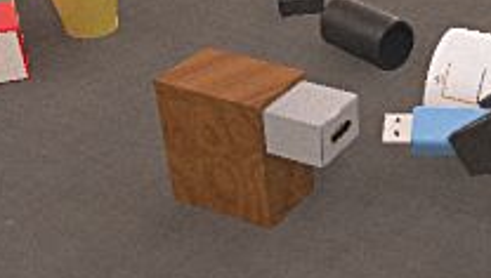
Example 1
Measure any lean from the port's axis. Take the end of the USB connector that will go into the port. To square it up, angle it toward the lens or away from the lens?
Away from the lens
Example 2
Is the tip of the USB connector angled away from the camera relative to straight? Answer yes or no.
no
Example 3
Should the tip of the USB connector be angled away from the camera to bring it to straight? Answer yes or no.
yes
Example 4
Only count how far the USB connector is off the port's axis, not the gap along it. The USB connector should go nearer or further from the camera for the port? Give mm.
Further, 3 mm.
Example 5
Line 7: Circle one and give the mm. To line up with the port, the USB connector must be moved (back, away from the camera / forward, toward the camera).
Back, away from the camera, 3 mm
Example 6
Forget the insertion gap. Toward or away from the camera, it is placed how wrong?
Too much toward the camera
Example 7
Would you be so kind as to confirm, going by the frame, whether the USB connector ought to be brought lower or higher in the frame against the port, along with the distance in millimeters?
Lower, 3 mm
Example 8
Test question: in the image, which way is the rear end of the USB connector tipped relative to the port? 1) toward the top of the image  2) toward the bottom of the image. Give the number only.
1
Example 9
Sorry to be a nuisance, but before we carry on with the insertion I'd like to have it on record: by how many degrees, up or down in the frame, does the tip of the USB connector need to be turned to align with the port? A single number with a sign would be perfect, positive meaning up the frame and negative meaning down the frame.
+12°
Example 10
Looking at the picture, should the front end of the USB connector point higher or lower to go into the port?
higher
